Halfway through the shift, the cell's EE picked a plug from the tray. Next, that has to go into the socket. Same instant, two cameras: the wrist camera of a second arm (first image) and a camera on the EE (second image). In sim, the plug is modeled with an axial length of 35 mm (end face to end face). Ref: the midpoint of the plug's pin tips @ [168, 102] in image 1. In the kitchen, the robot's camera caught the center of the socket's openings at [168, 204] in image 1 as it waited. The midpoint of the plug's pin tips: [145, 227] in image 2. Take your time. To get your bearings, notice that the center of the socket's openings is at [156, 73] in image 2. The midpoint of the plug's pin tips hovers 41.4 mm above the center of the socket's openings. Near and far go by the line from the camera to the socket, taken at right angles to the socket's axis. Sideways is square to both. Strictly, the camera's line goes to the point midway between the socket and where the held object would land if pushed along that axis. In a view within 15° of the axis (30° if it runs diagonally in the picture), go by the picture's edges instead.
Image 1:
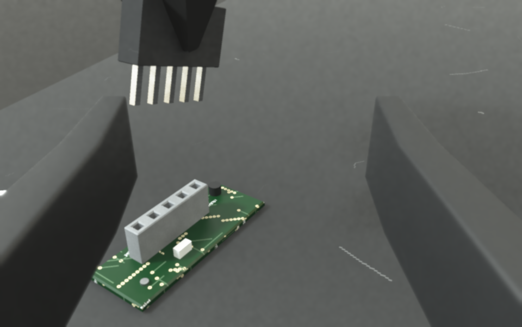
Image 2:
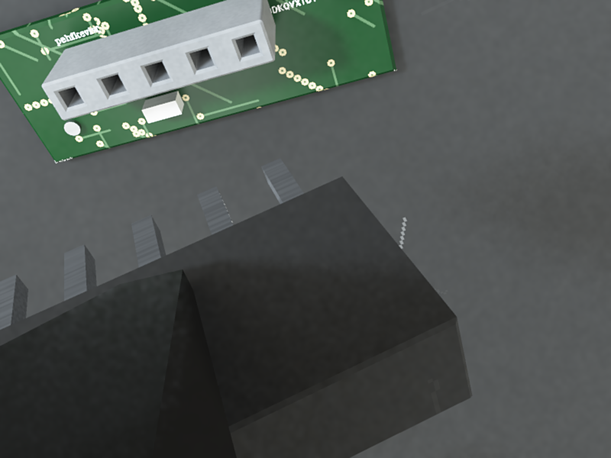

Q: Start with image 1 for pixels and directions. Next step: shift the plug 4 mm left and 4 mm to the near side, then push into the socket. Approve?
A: Not yet. Swing the plug's back end 12 degrees left and 14 degrees to the near side, pivoting on its leading end. Then make that move, and slide it straight in.
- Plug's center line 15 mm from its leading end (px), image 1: [173, 59]
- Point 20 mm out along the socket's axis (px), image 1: [163, 160]
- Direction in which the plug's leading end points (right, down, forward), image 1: [-0.15, 0.95, 0.26]
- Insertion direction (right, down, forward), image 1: [0.00, 0.85, 0.52]
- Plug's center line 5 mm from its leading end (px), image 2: [150, 251]
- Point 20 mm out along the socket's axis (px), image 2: [134, 137]
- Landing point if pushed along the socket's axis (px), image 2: [188, 66]
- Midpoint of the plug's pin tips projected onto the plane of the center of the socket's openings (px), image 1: [178, 197]
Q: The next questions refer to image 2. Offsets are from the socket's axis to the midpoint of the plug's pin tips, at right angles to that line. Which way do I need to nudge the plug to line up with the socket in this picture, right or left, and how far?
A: Left, 4 mm
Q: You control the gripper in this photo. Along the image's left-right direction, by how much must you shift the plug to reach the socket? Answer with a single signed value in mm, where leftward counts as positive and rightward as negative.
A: +4 mm
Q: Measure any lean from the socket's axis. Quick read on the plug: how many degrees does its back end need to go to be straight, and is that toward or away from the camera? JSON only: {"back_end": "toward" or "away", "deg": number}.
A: {"back_end": "away", "deg": 13}
